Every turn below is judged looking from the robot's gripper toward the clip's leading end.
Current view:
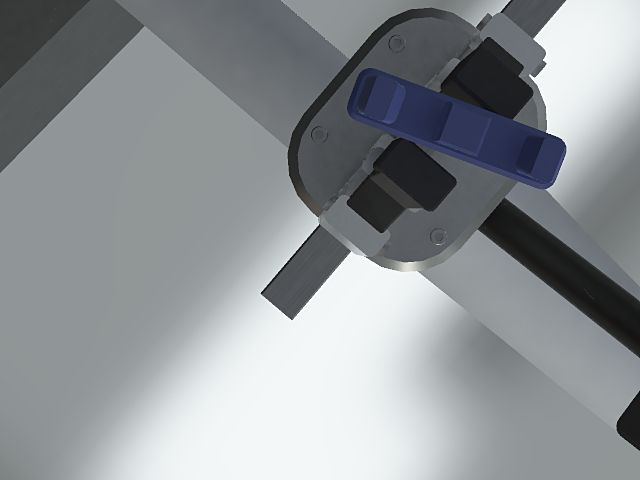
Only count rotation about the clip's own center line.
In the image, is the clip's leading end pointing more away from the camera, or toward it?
Toward
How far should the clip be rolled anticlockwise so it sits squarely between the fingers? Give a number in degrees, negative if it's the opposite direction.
20
